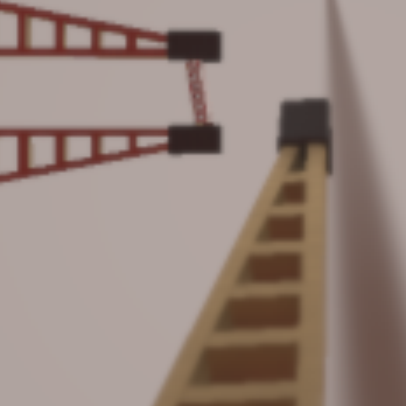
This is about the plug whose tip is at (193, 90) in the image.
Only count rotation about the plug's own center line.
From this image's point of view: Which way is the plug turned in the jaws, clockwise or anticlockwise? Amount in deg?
anticlockwise, 9°

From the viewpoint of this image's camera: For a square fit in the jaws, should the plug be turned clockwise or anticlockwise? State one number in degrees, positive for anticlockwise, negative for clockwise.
-9
